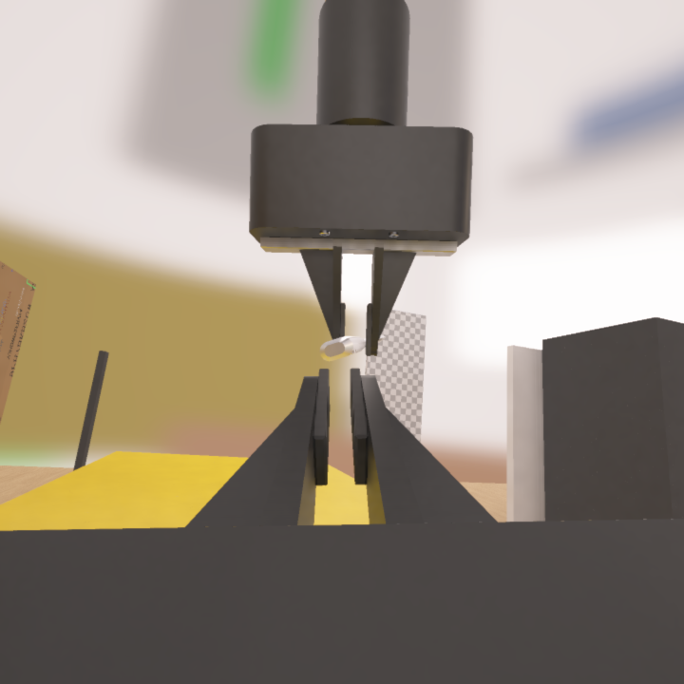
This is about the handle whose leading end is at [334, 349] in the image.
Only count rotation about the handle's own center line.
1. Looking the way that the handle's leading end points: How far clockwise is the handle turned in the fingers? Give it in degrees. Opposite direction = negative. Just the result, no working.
19

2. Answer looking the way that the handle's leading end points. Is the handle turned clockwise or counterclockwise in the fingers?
clockwise

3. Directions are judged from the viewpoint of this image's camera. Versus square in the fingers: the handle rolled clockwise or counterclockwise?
counterclockwise

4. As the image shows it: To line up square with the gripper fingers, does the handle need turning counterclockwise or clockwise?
clockwise
